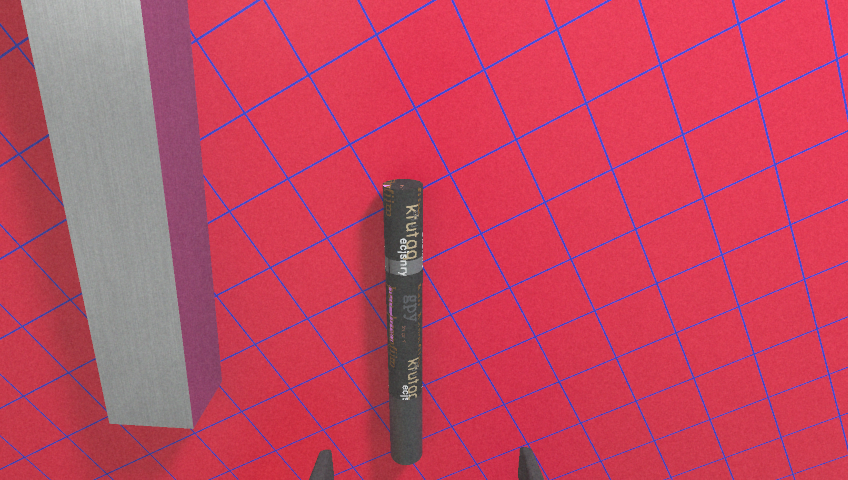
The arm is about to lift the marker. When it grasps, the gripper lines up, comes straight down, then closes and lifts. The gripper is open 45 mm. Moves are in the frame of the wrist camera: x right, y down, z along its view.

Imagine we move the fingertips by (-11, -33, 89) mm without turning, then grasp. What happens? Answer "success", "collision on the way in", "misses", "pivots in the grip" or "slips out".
success
